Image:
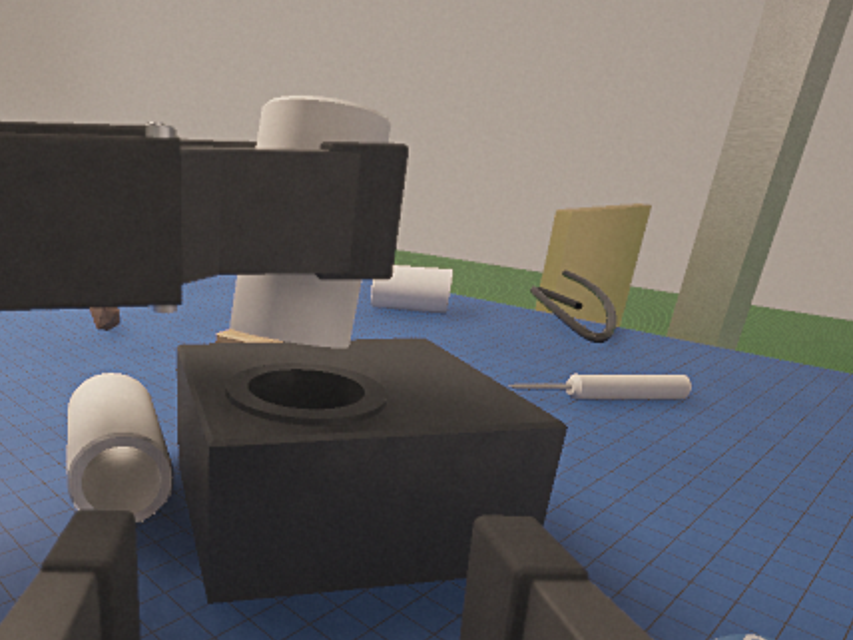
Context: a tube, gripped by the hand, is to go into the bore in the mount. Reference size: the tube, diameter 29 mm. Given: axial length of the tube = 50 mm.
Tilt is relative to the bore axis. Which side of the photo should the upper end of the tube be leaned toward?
The left.
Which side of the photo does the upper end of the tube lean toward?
The right.
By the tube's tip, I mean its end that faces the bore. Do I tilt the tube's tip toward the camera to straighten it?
No.
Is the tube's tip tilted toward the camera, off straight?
Yes.
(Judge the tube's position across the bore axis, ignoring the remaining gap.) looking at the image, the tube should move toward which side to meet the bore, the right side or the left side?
the right side
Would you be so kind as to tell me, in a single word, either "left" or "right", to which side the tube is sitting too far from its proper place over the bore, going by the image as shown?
left
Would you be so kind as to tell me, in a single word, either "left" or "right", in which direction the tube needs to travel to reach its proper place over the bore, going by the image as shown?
right
